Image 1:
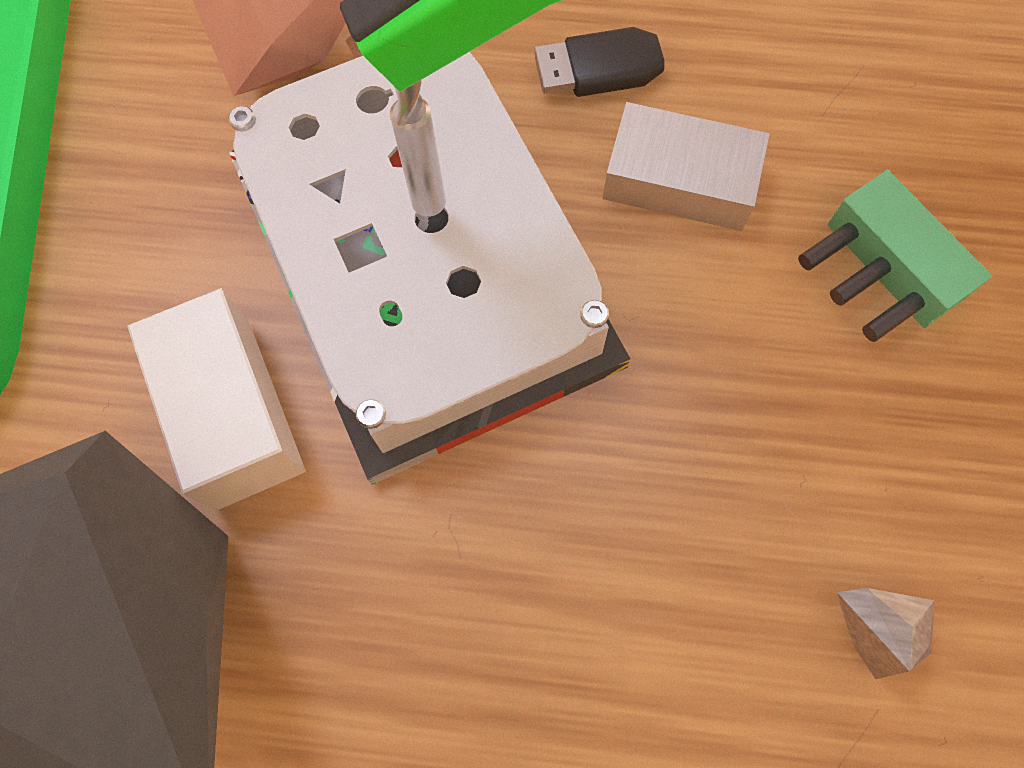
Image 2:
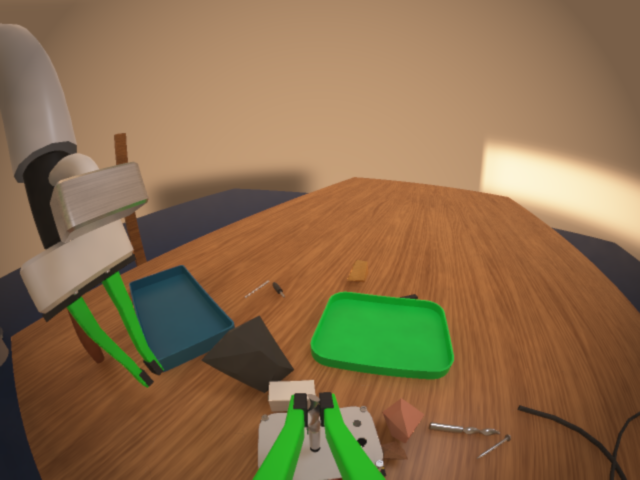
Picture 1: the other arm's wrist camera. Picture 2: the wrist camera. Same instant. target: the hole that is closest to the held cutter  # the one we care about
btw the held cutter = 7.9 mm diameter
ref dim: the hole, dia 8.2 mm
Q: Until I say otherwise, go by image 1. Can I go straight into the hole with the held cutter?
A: Yes. It's lined up and straight, so slide it straight in.
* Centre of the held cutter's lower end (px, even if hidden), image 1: [429, 203]
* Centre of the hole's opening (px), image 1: [431, 217]
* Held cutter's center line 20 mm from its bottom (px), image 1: [418, 151]
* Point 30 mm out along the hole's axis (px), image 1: [416, 142]
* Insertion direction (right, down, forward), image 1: [0.01, 0.32, 0.95]
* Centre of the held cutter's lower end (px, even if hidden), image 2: [314, 445]
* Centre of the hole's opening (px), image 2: [315, 447]
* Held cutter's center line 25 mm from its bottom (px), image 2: [314, 433]
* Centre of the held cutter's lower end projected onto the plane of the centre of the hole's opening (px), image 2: [315, 448]
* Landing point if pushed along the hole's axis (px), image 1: [432, 217]
